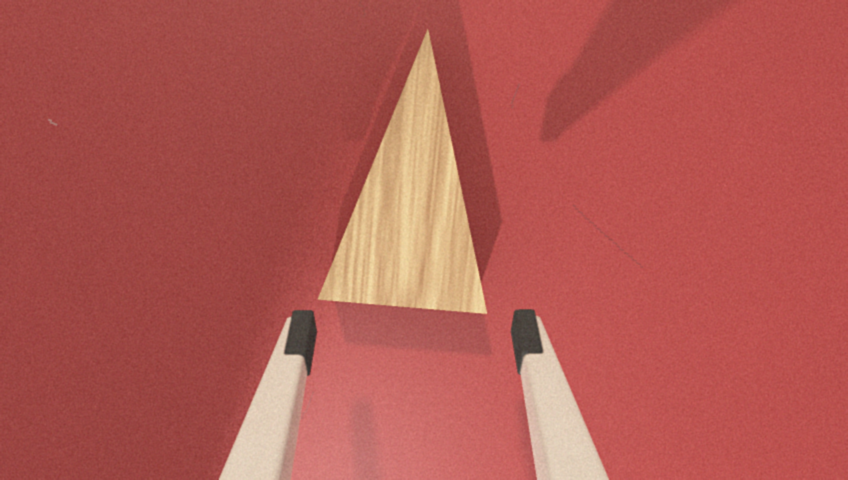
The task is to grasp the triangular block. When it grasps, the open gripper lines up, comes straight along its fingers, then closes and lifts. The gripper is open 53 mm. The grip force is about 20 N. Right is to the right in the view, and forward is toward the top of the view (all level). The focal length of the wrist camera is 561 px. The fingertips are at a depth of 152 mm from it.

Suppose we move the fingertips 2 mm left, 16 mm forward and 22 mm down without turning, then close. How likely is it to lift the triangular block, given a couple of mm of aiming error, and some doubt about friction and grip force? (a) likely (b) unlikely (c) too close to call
c

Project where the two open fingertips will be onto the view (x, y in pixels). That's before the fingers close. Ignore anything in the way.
(320, 244) and (495, 244)
